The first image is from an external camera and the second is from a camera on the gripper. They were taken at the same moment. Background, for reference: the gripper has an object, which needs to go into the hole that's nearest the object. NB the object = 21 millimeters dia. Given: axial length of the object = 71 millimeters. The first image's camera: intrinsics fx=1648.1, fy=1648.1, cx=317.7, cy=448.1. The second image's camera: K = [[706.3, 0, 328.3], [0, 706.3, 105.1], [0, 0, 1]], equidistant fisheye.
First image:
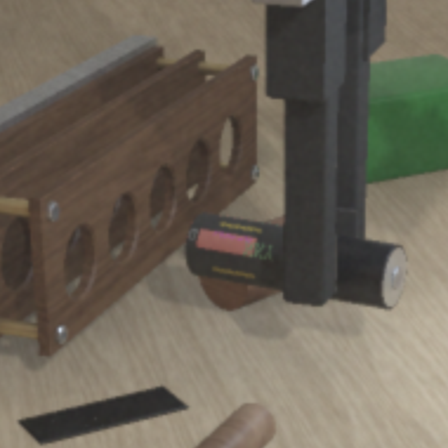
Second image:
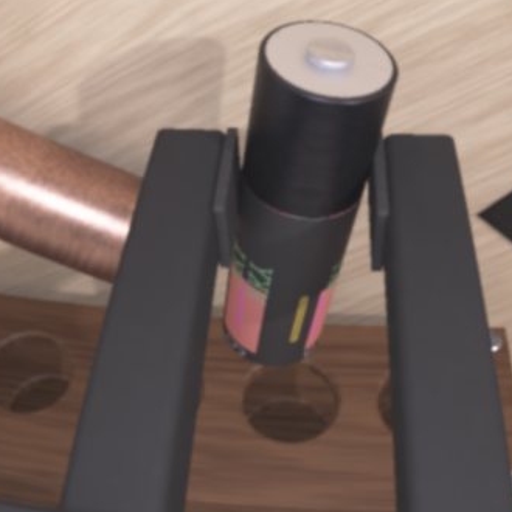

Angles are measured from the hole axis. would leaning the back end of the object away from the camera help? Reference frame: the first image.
yes
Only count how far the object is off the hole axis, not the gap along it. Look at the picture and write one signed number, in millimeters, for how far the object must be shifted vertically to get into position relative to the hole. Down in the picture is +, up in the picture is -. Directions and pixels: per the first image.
-1.8 mm
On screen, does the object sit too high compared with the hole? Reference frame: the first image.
No
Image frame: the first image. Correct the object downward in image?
No
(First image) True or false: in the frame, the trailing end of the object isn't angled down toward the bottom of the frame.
False
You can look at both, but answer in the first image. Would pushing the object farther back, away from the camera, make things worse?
Yes
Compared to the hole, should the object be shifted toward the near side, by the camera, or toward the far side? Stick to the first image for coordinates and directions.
Toward the near side, 5.7 mm.
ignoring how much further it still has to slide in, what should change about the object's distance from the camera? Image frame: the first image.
make it closer
